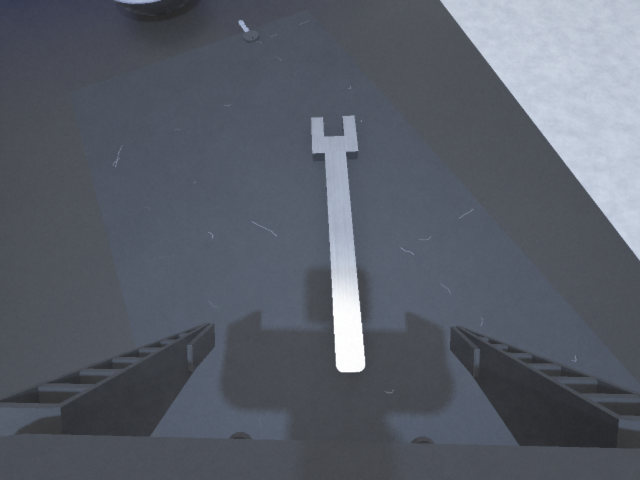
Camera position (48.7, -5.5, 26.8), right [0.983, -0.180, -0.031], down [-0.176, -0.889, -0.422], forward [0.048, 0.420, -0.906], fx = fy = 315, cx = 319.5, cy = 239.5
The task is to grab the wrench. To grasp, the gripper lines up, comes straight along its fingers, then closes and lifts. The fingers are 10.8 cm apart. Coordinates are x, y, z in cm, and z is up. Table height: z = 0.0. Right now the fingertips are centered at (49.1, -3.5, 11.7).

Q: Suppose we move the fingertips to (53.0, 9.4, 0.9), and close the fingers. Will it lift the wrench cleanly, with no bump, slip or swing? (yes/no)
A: yes
